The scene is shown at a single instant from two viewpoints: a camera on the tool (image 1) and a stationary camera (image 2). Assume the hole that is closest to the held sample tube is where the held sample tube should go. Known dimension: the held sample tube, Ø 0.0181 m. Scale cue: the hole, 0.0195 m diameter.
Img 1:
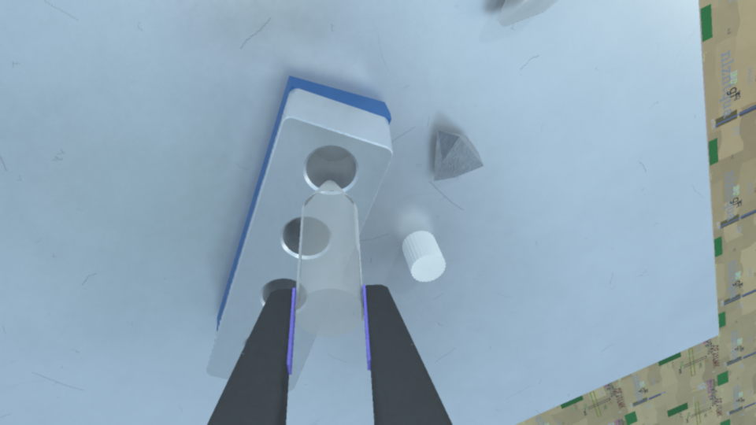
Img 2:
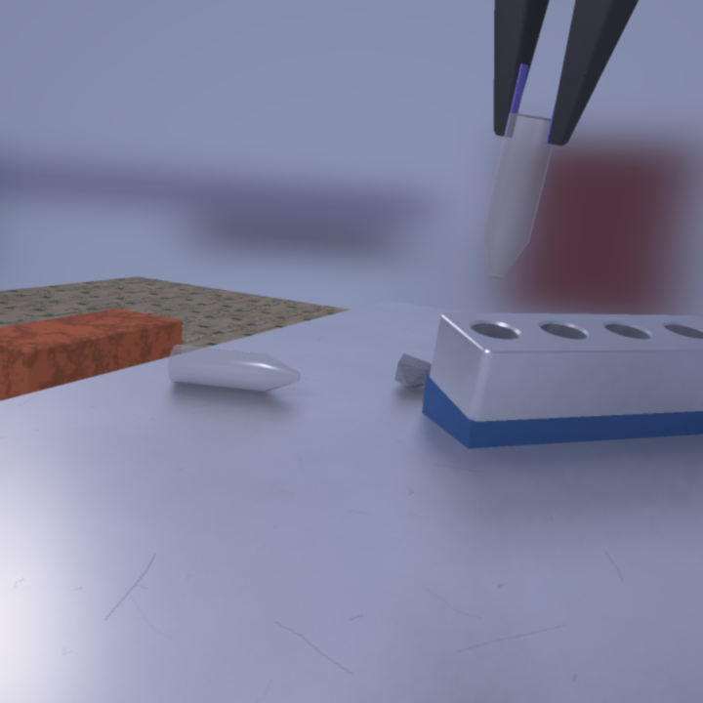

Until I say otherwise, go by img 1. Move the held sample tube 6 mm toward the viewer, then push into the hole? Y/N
No. That move goes the wrong way. Tilt the held sample tube's back end 4° toward the viewer, pivoting on its tip. Shift the held sample tube 6 mm away from the viewer. Then push it straight in.
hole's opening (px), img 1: (331, 170)
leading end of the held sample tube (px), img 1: (329, 185)
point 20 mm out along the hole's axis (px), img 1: (329, 196)
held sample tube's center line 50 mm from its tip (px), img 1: (329, 285)
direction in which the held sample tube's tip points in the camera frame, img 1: [-0.08, -0.59, 0.80]
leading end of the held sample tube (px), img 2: (495, 277)
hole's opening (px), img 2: (495, 329)
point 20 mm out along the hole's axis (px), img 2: (505, 282)
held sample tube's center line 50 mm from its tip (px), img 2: (527, 146)
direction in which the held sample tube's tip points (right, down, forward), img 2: [-0.17, 0.93, 0.32]
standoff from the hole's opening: 23 mm
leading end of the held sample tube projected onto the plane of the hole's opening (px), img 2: (484, 330)
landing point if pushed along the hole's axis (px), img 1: (331, 156)
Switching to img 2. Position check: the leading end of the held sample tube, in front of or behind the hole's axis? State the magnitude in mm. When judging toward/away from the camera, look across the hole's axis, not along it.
in front, 5 mm
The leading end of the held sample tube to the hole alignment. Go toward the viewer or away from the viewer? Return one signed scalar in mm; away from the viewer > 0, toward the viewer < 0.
5
